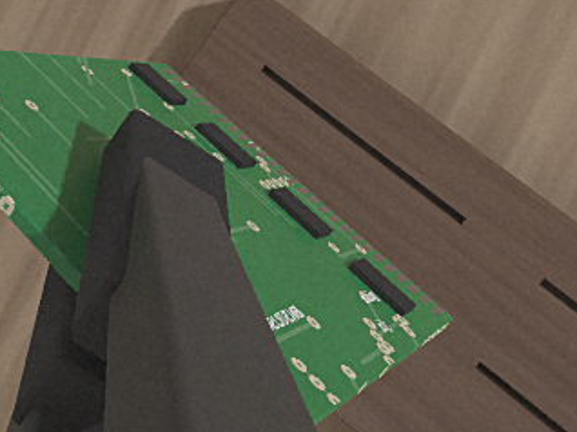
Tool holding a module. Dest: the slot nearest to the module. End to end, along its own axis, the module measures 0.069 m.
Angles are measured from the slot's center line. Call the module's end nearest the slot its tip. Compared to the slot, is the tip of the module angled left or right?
Right.
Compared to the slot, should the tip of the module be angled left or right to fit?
Left.
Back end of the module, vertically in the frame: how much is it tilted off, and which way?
3°, up
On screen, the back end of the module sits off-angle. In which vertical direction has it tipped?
Up
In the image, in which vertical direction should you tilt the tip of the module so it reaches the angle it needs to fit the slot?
Up
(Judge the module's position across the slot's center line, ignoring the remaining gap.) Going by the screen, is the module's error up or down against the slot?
The error is up on the screen.
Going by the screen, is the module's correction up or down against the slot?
The correction is down on the screen.
